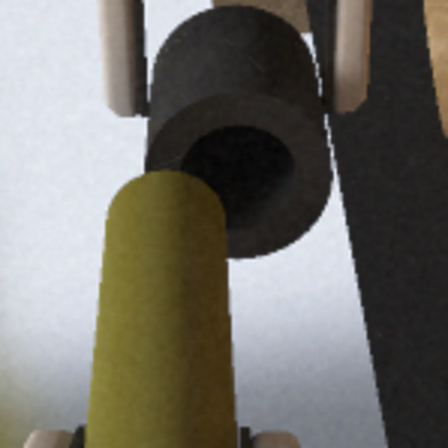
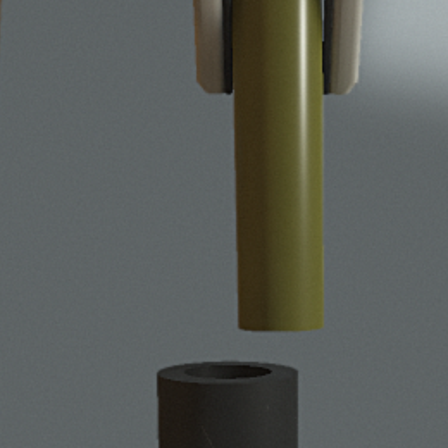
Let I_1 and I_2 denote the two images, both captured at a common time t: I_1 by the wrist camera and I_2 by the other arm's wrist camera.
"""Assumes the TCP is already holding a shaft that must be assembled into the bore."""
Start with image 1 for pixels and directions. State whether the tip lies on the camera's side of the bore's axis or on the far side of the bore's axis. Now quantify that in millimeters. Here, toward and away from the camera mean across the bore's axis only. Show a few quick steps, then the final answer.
Image 1: tip at (165, 223), bore at (238, 178)
Image 2: tip at (280, 327), bore at (227, 371)
Let g be the gap along the axis, d the offset away from image 1's camera, and s the offset to the right in image 1
s ≈ -9.7 mm
In image 1 it looks 5.5 mm out along the axis: 0.47 g + 0.88 d + 0.05 s = 5.5
In image 2 it looks 8.1 mm out along the axis: 0.99 g + 0.16 d + 0.01 s = 8.1
Solving: g = 7.9 mm, d = 2.6 mm
So: 2.6 mm to the far side
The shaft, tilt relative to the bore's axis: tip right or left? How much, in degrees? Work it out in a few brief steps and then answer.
Tip at (165, 223)
30 mm back along its center line: (163, 355)
If it were straight, that would be at (159, 356)
The difference has a component of 4.3 px right
At about 8.78 px/mm, that's 4.3 / 8.78 = 0.5 mm
Its tail end leans asin(0.5 / 30) = 1° that way, so its tip points left
So: 1 degree left
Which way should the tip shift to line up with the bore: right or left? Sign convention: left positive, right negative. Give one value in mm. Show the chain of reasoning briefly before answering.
Tip at (165, 223), bore at (238, 178)
Gap along the axis ≈ 7.9 mm
Pushed straight in, it lands at (167, 194)
Its miss has a component of 70.9 px left
Scale that way ≈ 7.29 px/mm
Offset = 70.9 / 7.29 = 9.7 mm
So: -9.7
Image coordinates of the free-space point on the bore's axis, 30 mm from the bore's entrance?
(243, 299)
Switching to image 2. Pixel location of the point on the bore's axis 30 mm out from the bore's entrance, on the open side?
(226, 205)
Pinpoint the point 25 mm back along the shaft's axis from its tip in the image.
(279, 189)
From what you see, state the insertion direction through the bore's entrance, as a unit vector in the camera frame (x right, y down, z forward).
[0.00, 0.99, 0.15]
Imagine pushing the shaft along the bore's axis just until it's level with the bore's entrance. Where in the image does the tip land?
(280, 369)
